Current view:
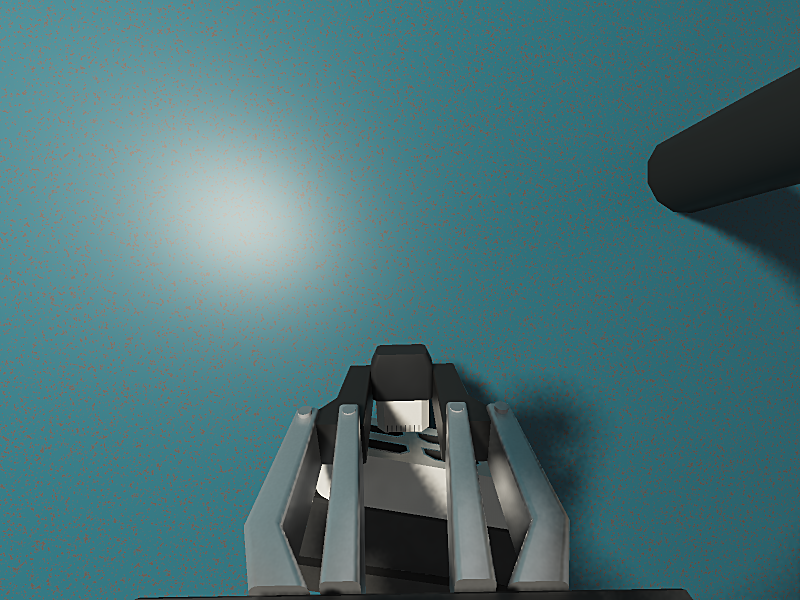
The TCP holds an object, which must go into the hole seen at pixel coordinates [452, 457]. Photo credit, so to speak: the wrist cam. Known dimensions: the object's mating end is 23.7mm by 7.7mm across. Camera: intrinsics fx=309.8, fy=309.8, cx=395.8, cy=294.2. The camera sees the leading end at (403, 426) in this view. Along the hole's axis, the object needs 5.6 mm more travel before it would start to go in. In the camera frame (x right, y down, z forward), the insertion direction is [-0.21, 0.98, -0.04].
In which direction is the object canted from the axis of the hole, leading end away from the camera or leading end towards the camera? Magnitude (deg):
Away, 24°
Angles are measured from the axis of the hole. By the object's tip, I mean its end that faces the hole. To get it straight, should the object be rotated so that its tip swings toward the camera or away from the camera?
Toward the camera
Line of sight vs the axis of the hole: 68°
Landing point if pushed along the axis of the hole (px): (400, 438)
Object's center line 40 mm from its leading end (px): (401, 349)
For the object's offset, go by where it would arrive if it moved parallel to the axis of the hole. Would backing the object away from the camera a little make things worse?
Yes
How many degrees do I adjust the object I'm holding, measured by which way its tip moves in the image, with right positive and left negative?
-9°
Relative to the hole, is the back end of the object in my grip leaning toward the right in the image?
No
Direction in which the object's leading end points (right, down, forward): [0.03, 0.94, 0.33]
